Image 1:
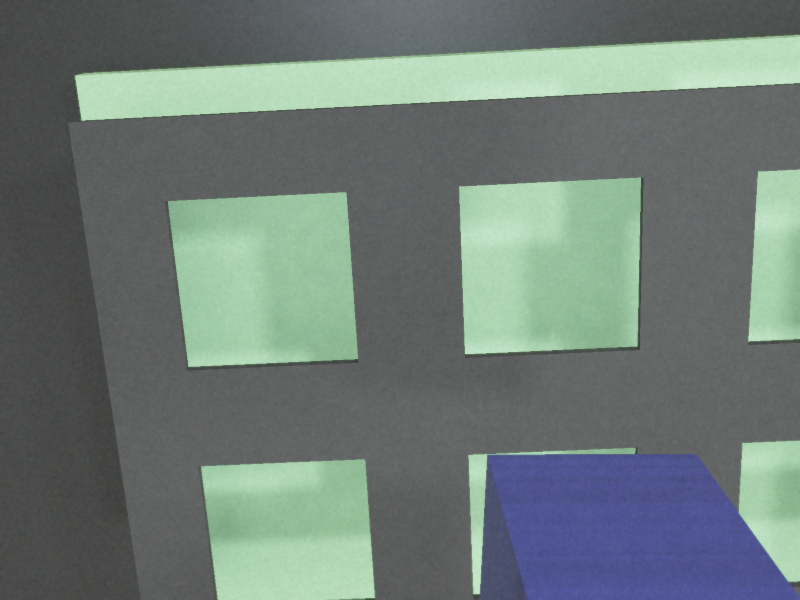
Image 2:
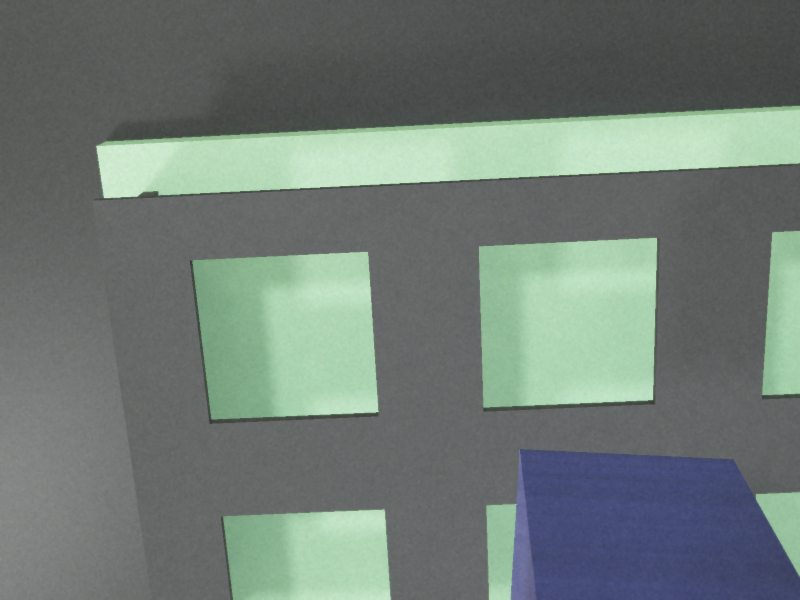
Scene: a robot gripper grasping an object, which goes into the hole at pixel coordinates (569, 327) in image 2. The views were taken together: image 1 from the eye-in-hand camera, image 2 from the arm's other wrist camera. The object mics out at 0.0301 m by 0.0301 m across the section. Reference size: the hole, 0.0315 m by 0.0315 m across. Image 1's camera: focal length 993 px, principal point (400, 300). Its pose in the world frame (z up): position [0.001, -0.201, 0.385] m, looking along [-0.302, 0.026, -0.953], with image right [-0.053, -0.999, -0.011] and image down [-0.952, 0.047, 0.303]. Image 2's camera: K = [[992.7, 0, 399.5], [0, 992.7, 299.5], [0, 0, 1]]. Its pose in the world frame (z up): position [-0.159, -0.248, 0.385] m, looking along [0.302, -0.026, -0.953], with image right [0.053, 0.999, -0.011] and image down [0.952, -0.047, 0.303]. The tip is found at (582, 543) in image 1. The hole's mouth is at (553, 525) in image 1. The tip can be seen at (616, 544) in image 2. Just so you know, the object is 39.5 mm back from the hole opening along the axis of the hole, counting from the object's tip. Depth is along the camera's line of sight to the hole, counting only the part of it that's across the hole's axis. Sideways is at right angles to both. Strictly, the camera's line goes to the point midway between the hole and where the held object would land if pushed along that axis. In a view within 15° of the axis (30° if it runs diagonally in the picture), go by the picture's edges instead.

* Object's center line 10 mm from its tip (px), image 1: (598, 582)
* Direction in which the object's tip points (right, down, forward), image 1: [-0.04, -0.31, 0.95]
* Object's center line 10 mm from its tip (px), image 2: (626, 582)
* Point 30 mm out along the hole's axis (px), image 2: (599, 392)
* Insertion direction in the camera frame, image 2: [0.01, -0.30, 0.95]
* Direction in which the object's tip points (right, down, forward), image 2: [0.07, -0.30, 0.95]
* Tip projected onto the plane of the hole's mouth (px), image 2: (574, 430)
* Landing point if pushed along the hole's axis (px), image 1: (547, 429)
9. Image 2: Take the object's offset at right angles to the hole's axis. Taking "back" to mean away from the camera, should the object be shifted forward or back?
forward
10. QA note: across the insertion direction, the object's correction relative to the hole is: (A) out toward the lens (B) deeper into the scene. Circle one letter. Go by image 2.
A
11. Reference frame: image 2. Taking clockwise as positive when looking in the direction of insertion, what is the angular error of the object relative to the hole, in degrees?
4°
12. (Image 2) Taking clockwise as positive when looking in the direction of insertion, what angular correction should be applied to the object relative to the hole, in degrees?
-4°
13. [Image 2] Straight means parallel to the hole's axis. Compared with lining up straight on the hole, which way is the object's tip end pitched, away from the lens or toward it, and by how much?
Away from the lens, 2°
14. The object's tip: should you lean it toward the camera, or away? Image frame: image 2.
toward
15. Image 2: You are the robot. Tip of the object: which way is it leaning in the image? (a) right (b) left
a
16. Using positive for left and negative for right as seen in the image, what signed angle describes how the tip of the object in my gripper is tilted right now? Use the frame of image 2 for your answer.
-3°
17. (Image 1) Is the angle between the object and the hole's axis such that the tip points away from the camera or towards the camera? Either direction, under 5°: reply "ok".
ok
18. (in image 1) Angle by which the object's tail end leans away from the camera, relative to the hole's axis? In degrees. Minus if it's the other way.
+1
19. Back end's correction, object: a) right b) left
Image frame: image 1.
b
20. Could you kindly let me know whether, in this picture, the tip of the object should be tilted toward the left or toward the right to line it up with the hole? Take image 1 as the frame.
The tip should be tilted toward the right.
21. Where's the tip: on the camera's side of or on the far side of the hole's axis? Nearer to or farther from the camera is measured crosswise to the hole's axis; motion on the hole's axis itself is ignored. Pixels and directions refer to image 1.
Camera's side
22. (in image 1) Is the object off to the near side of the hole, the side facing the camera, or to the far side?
near
